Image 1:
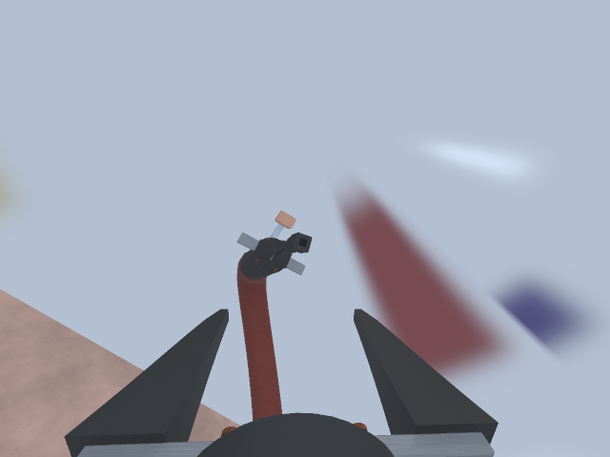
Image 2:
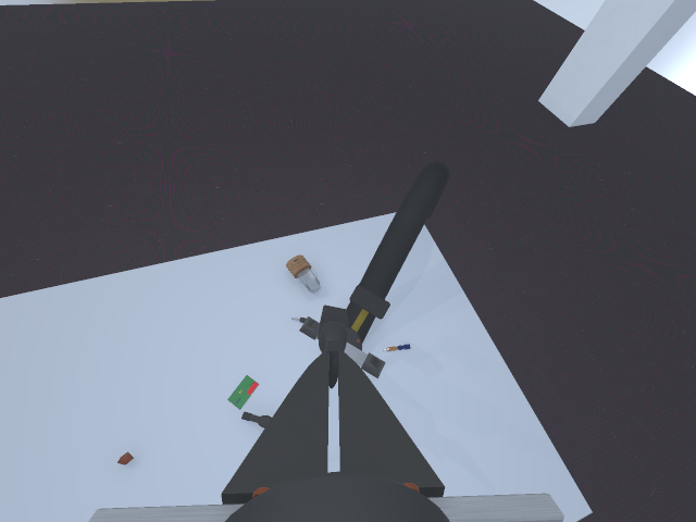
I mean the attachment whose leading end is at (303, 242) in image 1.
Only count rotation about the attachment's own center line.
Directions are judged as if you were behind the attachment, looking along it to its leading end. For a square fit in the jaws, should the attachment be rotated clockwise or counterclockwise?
Counterclockwise

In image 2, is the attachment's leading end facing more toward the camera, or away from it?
Away
